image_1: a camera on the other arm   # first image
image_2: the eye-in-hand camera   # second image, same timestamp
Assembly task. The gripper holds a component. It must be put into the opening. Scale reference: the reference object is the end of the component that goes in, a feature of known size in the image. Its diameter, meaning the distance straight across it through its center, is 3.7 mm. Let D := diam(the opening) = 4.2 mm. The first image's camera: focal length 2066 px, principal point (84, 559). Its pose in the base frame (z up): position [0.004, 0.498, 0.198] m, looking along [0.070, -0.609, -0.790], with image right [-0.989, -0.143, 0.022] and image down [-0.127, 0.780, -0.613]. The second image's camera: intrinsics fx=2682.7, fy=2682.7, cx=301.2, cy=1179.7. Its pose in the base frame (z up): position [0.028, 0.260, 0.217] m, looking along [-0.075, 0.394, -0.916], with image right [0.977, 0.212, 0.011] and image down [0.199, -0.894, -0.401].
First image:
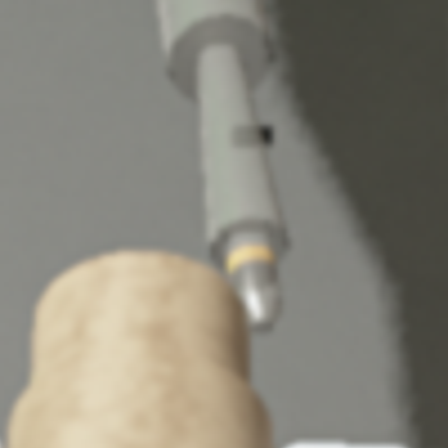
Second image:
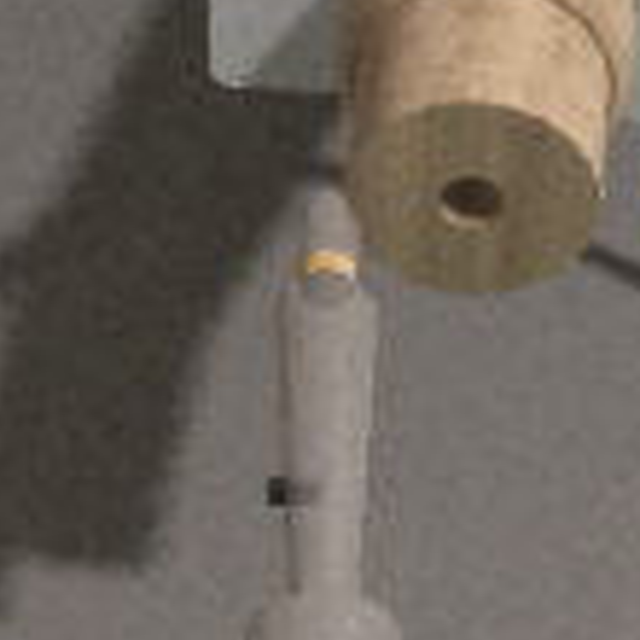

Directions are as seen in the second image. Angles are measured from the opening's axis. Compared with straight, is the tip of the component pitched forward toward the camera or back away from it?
The tip is pitched forward toward the camera.
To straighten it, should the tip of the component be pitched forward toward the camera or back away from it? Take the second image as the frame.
The tip should be pitched back away from the camera.
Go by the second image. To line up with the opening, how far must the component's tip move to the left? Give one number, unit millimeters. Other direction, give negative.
-9.3
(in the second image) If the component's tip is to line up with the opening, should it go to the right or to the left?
Right
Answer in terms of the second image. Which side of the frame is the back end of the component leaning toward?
Right
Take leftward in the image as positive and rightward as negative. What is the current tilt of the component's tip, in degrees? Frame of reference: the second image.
4.6°
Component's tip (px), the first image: (262, 327)
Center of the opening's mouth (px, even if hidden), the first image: (142, 328)
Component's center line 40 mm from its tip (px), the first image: (212, 14)
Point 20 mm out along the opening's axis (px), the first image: (143, 150)
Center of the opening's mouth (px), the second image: (471, 202)
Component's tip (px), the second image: (328, 197)
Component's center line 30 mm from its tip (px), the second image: (322, 590)
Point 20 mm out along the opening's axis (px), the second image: (450, 446)
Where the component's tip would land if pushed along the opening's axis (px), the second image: (328, 191)
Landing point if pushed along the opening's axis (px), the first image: (262, 332)
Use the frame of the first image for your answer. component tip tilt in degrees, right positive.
4.7
